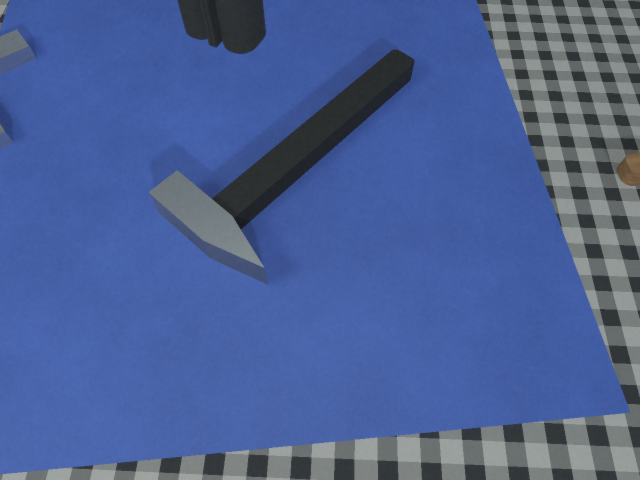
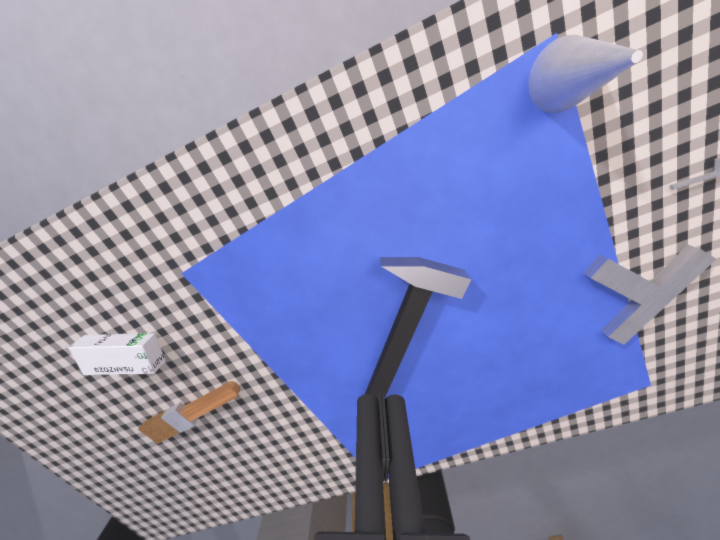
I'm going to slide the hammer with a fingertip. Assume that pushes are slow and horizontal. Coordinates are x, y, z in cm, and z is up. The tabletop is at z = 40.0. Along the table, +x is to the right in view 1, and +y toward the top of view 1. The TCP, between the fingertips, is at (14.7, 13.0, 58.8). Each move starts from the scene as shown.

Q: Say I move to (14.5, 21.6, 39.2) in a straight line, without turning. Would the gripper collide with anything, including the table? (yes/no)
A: yes

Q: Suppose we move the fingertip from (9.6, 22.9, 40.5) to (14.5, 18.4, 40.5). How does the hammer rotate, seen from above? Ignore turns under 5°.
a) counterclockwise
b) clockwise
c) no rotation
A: b

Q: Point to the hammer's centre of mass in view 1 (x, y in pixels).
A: (220, 211)

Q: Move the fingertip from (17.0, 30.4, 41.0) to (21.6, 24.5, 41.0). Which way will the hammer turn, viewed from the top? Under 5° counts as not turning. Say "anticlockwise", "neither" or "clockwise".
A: clockwise

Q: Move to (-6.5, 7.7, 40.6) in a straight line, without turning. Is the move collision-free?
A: No

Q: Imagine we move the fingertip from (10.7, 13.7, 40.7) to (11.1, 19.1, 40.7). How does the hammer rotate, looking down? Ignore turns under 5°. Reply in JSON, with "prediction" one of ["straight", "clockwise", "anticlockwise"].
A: {"prediction": "straight"}
